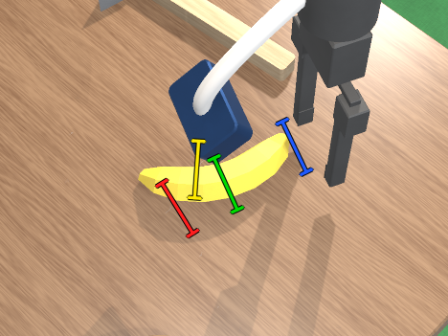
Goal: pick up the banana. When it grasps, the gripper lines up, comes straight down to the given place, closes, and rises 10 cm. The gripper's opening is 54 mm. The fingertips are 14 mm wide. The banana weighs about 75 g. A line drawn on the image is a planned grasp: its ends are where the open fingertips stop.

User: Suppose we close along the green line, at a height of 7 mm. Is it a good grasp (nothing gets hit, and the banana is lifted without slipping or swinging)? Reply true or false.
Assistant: true
